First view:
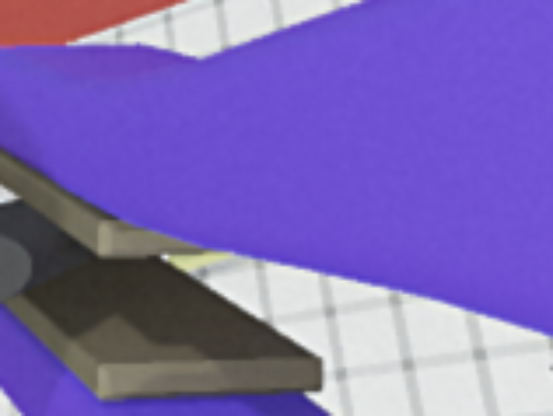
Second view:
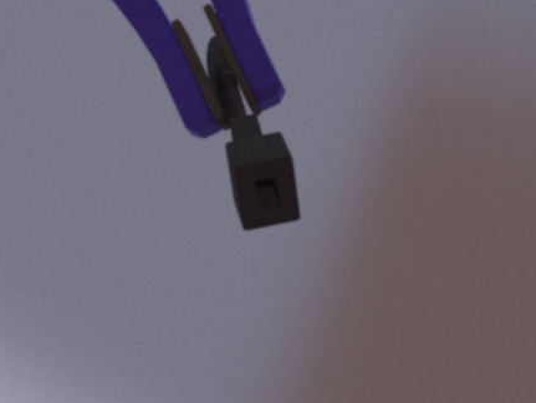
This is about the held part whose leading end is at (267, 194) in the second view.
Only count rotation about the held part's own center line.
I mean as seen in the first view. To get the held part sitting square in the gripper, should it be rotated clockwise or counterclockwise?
clockwise

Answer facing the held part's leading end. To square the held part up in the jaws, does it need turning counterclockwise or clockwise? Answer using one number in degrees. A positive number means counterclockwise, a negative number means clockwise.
15.8
